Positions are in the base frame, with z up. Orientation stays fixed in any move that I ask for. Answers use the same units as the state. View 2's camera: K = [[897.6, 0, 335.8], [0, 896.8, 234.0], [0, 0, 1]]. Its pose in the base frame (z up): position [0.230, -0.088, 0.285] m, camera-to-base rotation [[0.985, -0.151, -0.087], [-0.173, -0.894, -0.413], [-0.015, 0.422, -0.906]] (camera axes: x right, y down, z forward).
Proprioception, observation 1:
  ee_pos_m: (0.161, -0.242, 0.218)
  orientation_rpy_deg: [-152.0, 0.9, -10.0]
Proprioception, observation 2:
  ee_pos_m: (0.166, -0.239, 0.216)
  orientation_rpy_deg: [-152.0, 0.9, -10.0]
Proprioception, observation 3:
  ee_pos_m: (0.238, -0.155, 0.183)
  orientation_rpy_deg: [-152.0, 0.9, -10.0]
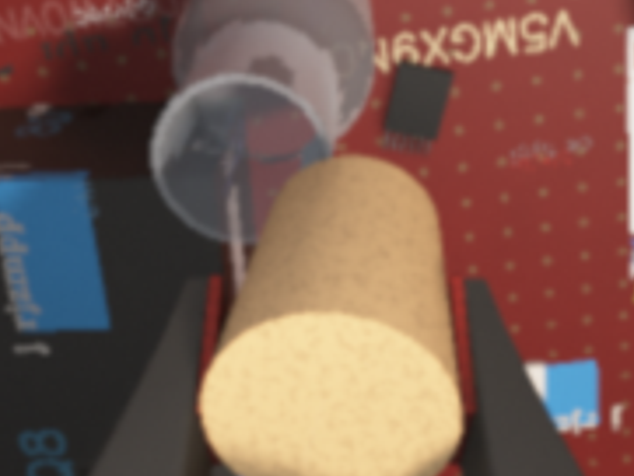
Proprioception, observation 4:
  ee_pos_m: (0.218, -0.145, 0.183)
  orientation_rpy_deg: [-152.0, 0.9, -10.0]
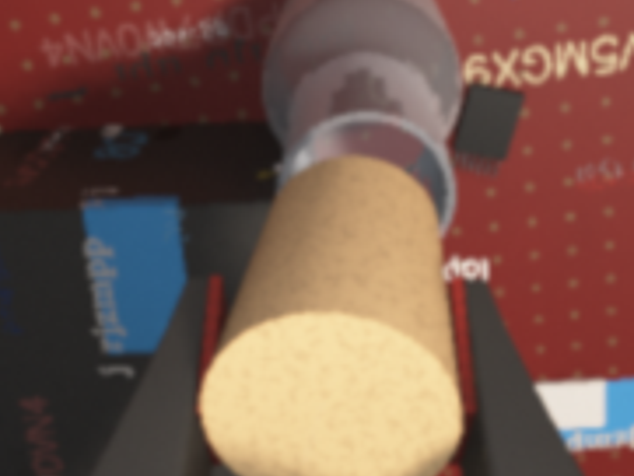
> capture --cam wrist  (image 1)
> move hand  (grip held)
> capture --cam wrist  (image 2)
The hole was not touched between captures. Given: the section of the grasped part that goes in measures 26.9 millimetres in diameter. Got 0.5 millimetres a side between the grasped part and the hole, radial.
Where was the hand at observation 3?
(0.238, -0.155, 0.183)
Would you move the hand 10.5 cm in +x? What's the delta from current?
(0.105, 0.000, 0.000)
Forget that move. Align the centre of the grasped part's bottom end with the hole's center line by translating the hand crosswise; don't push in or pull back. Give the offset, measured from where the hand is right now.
(0.002, -0.004, 0.000)
